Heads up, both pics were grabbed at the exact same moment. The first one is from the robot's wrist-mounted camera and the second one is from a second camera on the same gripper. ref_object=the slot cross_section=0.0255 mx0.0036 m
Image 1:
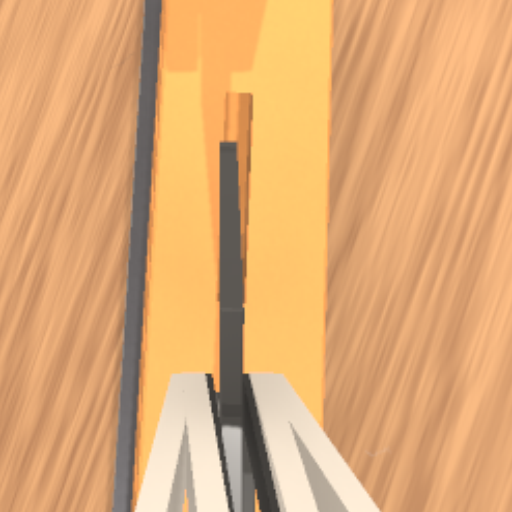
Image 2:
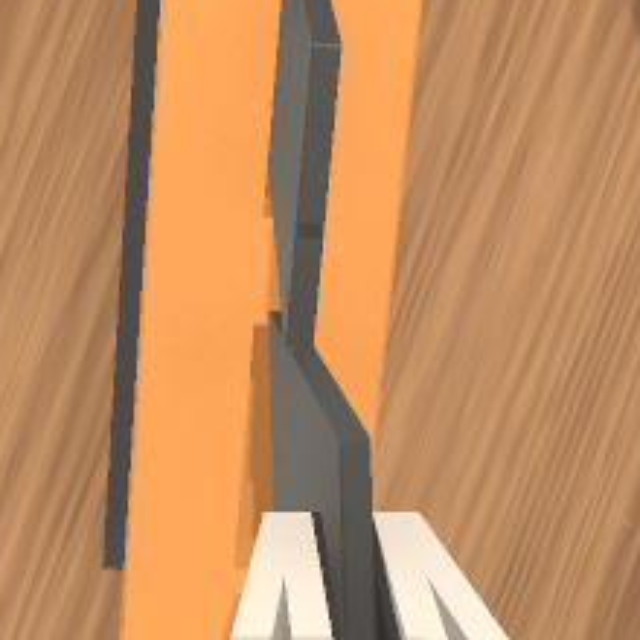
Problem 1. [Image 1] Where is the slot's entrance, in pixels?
(235, 195)
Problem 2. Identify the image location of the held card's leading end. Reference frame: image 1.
(228, 233)
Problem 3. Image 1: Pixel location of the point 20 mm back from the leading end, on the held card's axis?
(230, 343)
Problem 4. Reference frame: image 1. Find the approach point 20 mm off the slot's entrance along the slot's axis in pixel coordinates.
(256, 226)
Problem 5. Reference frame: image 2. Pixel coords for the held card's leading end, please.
(283, 454)
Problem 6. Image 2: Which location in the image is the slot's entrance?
(263, 450)
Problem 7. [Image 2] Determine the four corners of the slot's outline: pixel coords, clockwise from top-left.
(253, 324), (294, 326), (272, 571), (233, 568)
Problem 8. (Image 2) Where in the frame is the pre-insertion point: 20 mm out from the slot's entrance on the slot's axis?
(274, 635)
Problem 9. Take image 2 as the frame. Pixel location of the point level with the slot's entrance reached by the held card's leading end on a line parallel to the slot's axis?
(280, 415)
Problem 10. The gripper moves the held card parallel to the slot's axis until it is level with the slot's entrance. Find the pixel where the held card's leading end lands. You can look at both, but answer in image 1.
(224, 225)
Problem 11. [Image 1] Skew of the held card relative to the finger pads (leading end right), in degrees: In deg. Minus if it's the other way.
5.4
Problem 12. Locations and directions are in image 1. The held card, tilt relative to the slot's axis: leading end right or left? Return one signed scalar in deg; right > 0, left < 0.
5.5
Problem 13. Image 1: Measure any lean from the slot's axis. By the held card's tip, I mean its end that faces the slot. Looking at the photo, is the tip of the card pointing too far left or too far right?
It's pointing too far right.
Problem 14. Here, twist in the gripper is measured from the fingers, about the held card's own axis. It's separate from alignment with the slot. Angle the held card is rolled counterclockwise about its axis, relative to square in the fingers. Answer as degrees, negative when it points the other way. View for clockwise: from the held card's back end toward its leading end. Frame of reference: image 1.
0.9
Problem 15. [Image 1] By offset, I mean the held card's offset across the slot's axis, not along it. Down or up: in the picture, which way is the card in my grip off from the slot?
down
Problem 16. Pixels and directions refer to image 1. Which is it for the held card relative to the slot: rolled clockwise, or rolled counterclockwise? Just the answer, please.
Counterclockwise
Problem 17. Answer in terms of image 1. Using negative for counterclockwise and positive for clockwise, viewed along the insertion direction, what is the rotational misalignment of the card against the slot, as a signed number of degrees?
-3.9°
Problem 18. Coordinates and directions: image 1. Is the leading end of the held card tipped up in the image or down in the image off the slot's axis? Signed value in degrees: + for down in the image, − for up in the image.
-19.8
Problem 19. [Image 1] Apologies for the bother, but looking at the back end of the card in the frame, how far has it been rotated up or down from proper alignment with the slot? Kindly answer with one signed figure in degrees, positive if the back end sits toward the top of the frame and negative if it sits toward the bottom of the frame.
-19.8°
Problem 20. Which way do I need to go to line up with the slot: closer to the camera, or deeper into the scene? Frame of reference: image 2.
Deeper into the scene.
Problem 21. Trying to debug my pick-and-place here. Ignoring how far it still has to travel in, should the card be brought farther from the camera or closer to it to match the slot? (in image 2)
Farther
